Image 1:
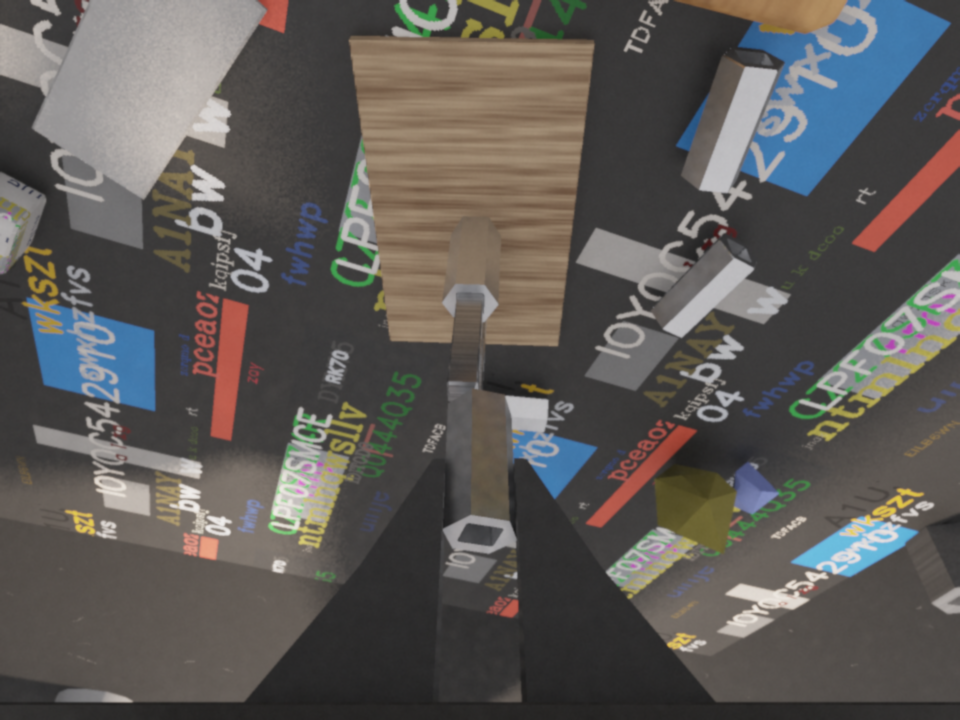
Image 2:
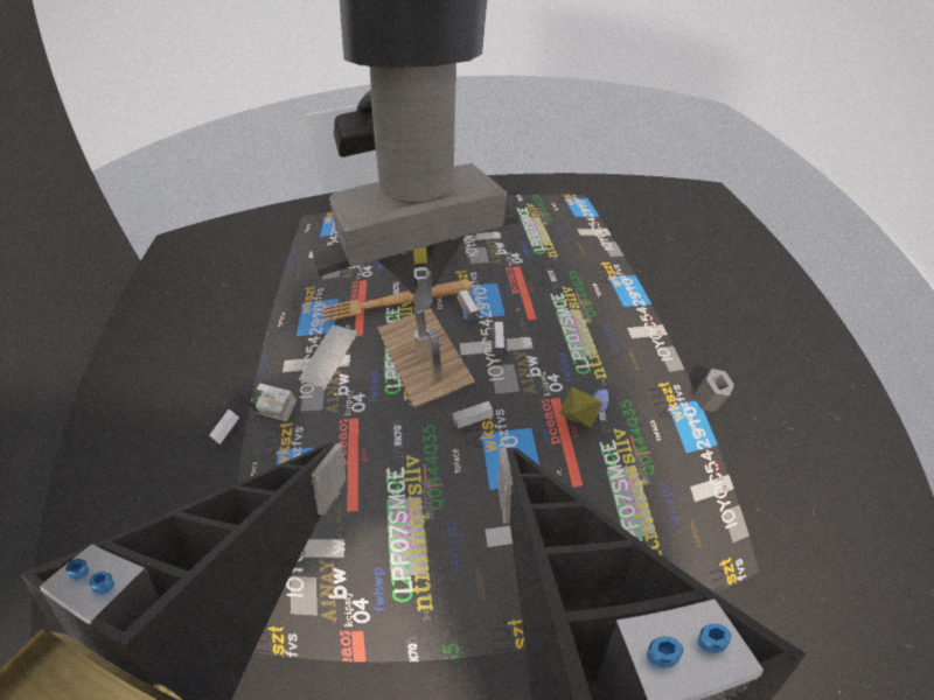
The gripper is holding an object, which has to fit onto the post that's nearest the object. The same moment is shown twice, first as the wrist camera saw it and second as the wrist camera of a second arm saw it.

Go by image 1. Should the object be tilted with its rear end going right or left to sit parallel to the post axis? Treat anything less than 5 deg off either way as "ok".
ok
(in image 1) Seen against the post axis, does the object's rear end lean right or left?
Right
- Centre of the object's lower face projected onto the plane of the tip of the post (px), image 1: [481, 394]
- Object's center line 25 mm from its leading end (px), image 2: [421, 277]
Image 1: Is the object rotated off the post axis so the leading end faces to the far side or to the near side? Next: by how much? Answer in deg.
0 deg
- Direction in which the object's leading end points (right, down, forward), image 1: [0.00, -0.72, 0.70]
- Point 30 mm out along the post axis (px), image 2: [414, 278]
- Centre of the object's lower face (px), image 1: [480, 408]
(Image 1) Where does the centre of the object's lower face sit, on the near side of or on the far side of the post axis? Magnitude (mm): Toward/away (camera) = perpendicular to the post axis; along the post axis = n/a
0 mm
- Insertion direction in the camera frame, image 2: [0.01, 0.61, 0.79]
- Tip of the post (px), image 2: [418, 308]
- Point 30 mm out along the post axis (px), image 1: [451, 521]
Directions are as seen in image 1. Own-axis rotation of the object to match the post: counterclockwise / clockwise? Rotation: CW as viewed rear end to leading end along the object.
Counterclockwise
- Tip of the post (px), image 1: [462, 393]
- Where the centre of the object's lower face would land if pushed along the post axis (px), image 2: [423, 306]
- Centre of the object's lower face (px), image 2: [423, 303]
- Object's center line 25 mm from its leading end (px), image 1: [480, 517]
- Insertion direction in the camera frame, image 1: [0.05, -0.72, 0.70]
